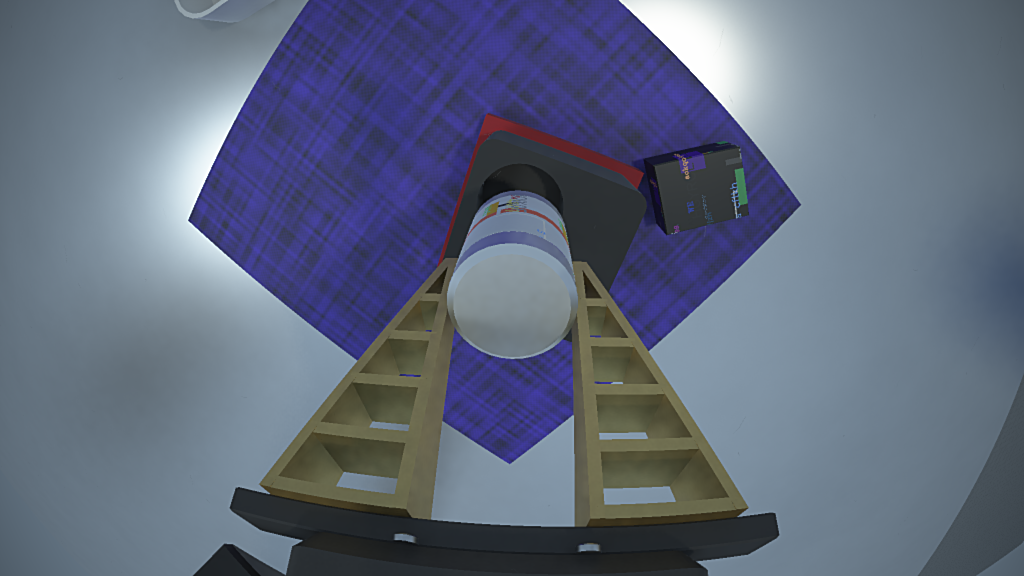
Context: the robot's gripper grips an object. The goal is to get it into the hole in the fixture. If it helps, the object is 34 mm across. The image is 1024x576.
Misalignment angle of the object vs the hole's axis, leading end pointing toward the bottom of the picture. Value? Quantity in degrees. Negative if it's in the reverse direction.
-3
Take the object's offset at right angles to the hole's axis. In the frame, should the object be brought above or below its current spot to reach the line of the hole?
Above
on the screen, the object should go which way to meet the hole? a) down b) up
b
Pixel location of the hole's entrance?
(519, 206)
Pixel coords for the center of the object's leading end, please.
(518, 234)
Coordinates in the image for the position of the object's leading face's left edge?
(476, 234)
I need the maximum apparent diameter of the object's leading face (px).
83
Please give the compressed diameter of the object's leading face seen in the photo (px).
77
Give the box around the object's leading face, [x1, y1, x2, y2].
[476, 194, 560, 272]
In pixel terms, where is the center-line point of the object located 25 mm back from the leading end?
(515, 262)
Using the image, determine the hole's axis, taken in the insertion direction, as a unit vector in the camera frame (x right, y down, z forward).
[0.05, -0.41, 0.91]
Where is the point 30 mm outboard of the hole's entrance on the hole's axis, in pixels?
(517, 228)
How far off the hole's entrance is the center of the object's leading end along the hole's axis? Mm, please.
Hard to tell from nearly end-on: roughly 13 to 32 mm. A look from the side would help.
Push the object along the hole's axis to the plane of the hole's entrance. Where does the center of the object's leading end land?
(520, 218)
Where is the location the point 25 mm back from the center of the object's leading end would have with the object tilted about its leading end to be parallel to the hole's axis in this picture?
(515, 259)
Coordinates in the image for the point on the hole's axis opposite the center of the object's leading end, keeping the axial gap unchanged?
(518, 222)
